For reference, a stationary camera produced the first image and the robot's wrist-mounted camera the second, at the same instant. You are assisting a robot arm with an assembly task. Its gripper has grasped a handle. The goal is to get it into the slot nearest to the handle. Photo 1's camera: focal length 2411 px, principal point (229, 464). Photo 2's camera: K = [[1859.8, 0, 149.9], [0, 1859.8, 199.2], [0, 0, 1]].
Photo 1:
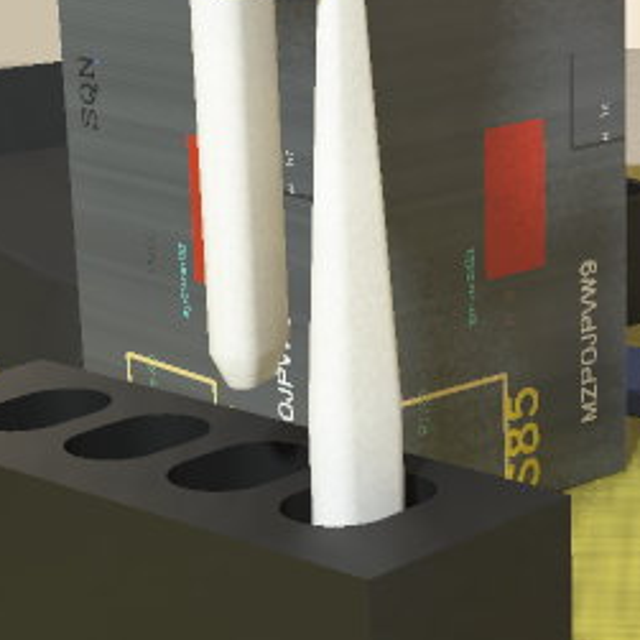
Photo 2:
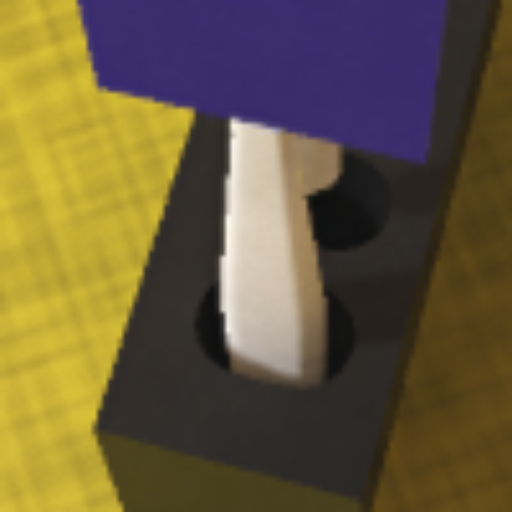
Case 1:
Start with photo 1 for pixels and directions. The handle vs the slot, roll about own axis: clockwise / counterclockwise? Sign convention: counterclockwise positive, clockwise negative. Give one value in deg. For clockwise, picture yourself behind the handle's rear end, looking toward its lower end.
17

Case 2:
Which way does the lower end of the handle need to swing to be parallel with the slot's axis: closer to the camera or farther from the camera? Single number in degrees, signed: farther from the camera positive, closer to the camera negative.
0

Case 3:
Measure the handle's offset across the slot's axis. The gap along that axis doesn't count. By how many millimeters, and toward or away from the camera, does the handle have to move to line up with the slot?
4 mm away from the camera.

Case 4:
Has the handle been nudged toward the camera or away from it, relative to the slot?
Toward it
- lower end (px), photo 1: (251, 379)
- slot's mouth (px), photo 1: (243, 465)
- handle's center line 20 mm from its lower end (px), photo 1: (242, 198)
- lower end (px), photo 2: (288, 182)
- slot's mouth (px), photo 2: (313, 195)
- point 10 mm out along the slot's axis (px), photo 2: (313, 159)
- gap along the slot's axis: 11 mm
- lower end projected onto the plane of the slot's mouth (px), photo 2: (289, 221)
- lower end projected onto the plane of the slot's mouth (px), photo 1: (256, 477)
